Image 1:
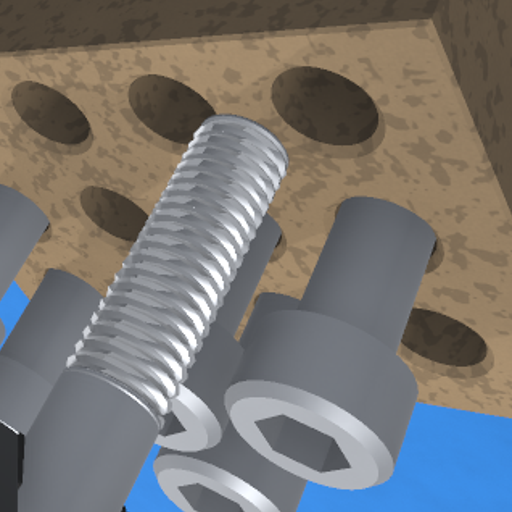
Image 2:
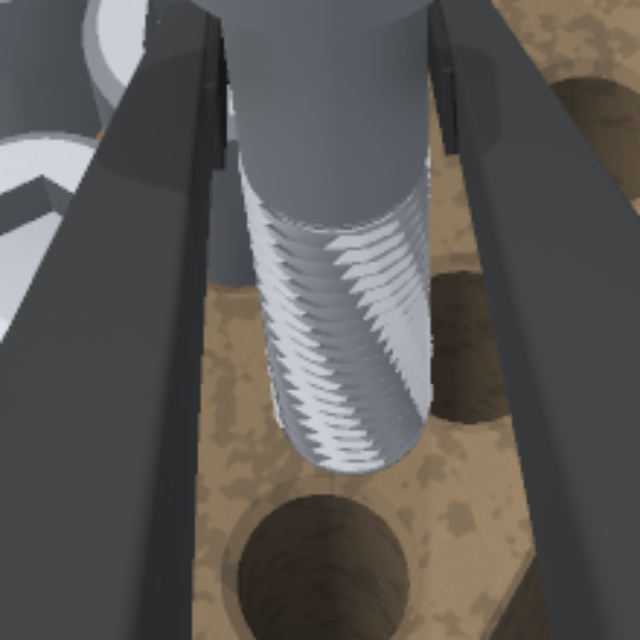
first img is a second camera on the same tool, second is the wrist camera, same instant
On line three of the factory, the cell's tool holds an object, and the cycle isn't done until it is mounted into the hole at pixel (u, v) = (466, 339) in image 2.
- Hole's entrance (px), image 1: (169, 116)
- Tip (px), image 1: (244, 145)
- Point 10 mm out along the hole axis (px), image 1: (149, 150)
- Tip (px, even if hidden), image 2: (352, 402)
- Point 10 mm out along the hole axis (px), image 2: (468, 305)
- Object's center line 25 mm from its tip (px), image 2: (345, 308)
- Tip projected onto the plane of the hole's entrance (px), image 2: (352, 404)
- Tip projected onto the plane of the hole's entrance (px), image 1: (245, 143)
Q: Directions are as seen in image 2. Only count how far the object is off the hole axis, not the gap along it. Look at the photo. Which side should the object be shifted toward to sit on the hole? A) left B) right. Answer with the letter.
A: B
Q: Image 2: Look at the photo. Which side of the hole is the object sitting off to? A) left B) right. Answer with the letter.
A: A
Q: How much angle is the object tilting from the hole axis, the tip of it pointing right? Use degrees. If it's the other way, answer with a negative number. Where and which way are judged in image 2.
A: 0
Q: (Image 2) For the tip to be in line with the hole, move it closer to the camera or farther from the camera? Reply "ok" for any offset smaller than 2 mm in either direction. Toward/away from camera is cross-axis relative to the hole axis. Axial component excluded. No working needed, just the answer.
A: Farther
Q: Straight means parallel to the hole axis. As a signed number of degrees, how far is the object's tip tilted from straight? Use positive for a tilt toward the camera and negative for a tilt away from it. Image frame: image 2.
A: +2°
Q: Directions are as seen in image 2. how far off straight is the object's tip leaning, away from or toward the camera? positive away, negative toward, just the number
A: -2°
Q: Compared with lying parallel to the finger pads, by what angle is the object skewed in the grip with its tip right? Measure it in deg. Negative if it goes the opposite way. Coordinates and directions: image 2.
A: 0
